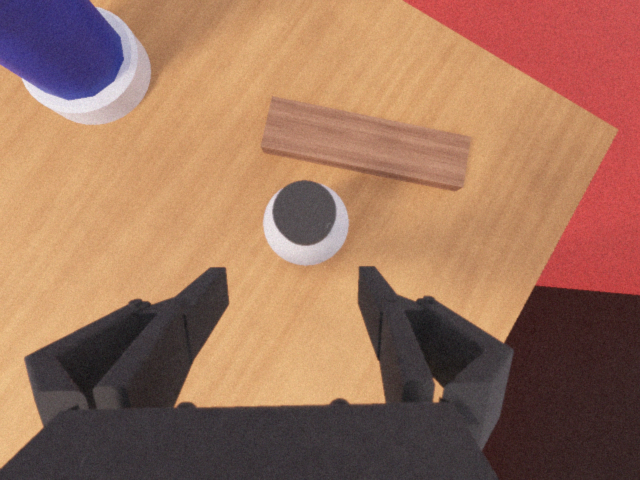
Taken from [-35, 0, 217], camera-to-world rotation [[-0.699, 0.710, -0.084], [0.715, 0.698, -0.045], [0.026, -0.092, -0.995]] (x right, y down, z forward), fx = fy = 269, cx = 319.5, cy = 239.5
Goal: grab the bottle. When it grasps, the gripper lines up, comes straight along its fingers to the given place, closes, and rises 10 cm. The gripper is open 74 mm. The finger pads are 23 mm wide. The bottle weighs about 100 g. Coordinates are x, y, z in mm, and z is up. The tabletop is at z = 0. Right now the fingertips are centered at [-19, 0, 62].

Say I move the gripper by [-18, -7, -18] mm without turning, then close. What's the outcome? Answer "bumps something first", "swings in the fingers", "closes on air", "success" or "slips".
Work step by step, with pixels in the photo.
Open fingertips: [249, 256] and [364, 255]
Their height above the table: 44 mm
Way in: clear.
The fingers overlap it by 34 mm from their tips.
Width at the pads: 43 mm
Once gripped, the pads press on it about 15° from head-on.
Weight: about 100 g
Center of mass: [307, 229]
The pads can hold that.
Answer: success
